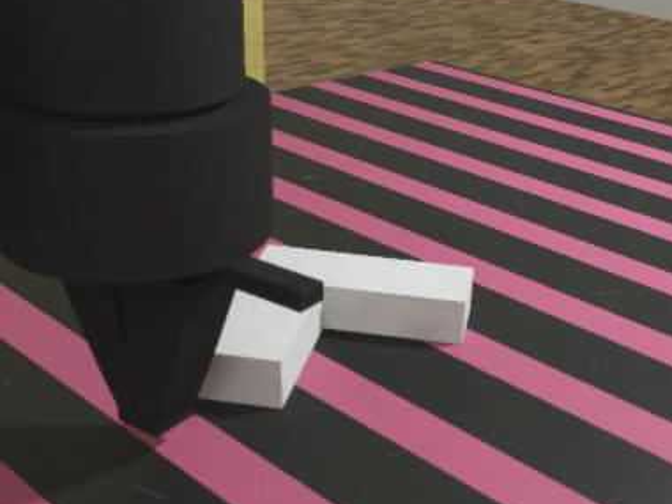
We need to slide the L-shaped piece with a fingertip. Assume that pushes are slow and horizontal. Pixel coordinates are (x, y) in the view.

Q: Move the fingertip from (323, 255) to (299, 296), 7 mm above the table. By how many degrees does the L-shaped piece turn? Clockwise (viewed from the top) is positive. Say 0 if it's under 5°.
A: -9
